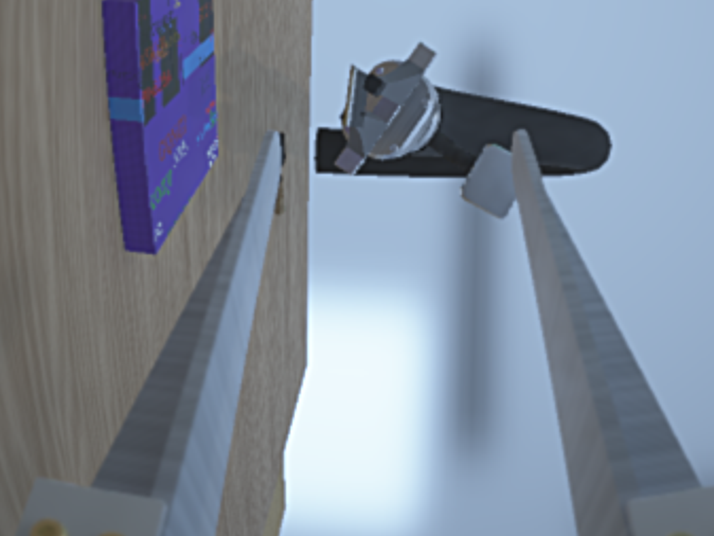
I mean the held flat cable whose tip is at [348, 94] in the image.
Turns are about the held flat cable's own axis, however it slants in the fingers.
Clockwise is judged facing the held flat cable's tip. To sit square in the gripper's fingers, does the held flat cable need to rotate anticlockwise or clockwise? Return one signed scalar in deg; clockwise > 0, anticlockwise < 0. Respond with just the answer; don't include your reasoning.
28
